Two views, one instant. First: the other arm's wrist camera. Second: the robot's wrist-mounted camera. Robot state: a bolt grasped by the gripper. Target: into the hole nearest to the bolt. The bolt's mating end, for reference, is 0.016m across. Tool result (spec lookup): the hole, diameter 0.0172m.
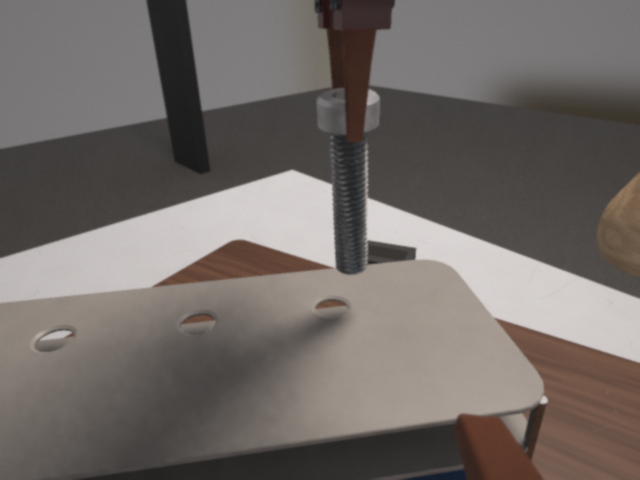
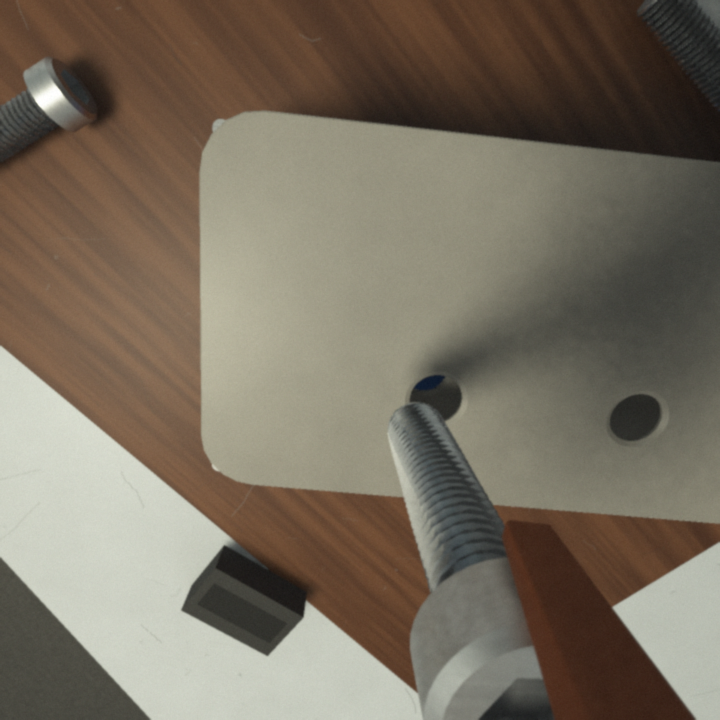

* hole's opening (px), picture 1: (331, 306)
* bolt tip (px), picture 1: (351, 266)
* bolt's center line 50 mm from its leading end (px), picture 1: (349, 171)
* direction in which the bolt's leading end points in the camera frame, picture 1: [0.06, 0.84, 0.54]
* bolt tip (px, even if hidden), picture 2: (415, 427)
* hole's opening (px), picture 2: (436, 401)
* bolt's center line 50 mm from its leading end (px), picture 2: (461, 539)
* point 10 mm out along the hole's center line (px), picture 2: (441, 414)
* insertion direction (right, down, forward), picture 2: [-0.01, -0.33, 0.94]
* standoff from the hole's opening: 23.5 mm
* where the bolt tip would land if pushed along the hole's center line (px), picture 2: (406, 394)
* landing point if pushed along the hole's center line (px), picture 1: (351, 306)

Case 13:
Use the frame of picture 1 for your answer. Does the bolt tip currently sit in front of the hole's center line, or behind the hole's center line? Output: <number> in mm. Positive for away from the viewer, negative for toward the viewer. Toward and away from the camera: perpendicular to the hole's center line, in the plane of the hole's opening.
0.4

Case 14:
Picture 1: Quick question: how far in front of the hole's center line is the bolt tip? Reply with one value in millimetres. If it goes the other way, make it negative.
-0.4

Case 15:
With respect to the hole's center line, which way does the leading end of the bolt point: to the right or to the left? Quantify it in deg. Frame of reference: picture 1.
right, 1.3°

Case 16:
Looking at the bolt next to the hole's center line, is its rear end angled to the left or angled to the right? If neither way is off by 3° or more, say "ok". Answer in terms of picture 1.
ok

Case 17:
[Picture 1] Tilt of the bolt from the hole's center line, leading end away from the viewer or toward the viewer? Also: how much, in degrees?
away, 4.9°

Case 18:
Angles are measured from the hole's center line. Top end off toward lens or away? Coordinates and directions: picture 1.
toward

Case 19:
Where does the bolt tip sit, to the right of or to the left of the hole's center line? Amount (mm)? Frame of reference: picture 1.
right, 10.0 mm
